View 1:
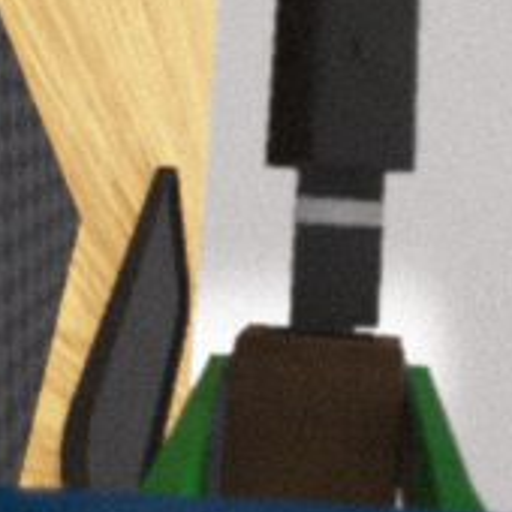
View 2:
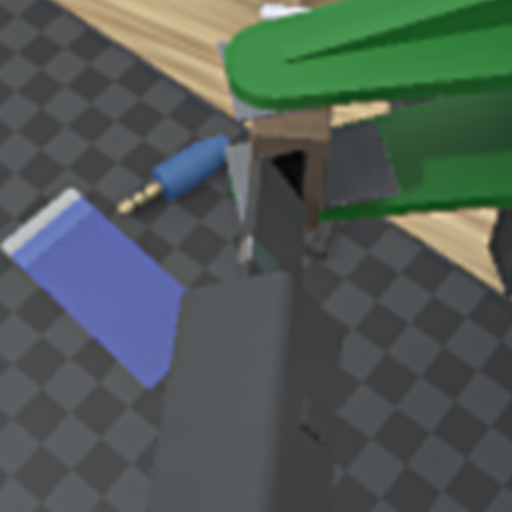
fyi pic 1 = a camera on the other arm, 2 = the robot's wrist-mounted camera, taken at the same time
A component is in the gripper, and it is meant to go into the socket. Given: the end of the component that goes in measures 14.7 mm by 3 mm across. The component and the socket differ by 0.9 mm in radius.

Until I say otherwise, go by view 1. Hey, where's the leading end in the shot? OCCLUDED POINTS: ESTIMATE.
(330, 329)
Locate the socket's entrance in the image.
(321, 333)
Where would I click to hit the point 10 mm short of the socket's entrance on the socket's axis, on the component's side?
(326, 259)
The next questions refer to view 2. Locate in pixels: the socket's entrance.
(285, 186)
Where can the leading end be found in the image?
(277, 183)
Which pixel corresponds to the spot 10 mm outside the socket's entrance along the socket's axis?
(282, 241)
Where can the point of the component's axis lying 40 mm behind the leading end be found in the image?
(249, 435)
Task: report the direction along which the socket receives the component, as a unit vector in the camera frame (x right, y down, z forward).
[0.08, -0.82, 0.57]
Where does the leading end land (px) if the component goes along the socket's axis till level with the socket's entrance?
(277, 180)
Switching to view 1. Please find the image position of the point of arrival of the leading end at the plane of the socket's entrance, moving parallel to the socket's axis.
(330, 333)
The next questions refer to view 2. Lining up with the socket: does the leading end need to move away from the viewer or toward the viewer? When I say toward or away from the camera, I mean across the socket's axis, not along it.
away
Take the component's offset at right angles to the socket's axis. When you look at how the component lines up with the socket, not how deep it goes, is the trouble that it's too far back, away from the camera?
No
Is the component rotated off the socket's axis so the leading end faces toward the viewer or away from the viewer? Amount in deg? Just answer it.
toward, 1.4°
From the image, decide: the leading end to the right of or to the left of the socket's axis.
left
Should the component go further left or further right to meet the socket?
right
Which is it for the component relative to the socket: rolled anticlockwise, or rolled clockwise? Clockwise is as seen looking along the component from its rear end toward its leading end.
anticlockwise
